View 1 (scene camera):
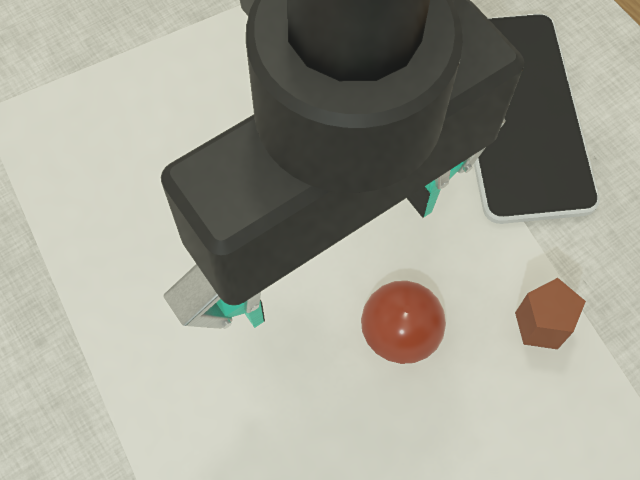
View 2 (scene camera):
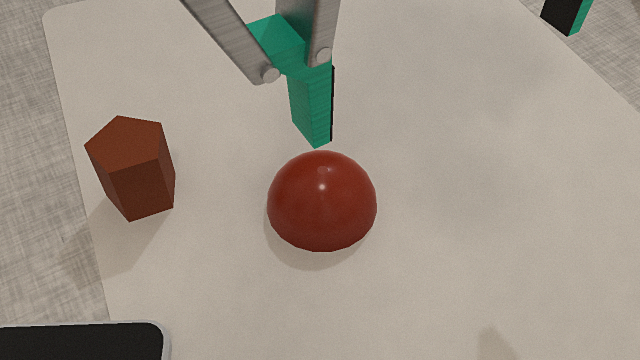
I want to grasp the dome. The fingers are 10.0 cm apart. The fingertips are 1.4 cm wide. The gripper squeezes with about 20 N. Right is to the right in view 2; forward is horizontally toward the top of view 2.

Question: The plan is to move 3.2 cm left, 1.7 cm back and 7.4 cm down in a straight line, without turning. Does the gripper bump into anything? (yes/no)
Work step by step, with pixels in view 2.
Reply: Path of the gripper's tip: (446, 72) to (344, 233)
Height above the table: 8.9 cm to 1.5 cm
Nothing is in the way.
Answer: no
